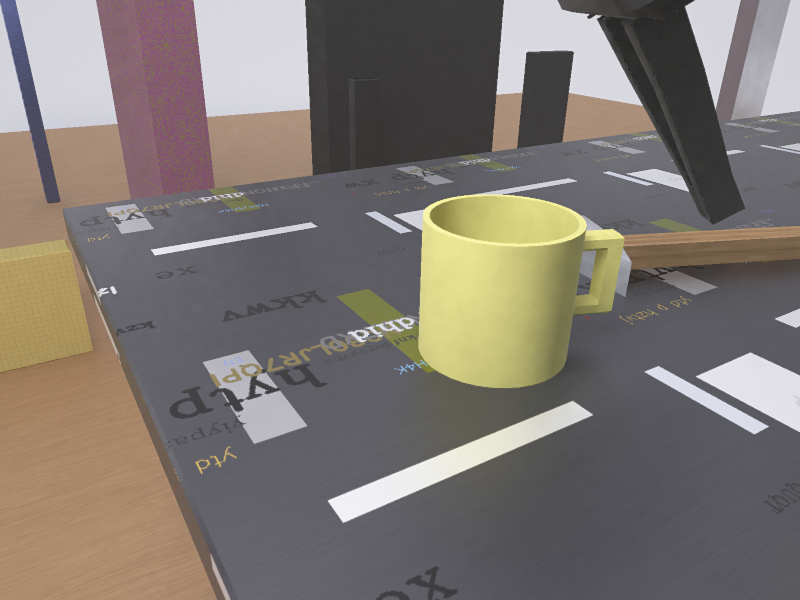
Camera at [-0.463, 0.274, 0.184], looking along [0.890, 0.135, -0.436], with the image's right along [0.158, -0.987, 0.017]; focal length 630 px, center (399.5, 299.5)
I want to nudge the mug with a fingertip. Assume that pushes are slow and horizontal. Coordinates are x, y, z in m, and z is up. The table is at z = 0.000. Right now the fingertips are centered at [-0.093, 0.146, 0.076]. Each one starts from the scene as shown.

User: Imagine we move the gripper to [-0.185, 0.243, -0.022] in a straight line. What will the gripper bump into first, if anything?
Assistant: The mug

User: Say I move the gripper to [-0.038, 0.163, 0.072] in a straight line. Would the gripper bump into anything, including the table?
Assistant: No.

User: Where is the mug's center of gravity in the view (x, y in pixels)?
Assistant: [505, 295]

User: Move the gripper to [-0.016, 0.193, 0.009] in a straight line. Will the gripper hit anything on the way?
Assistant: Yes.

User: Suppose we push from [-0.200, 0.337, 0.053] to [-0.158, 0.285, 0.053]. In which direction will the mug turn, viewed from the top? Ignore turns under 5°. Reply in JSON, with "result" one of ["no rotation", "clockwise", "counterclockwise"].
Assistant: {"result": "no rotation"}
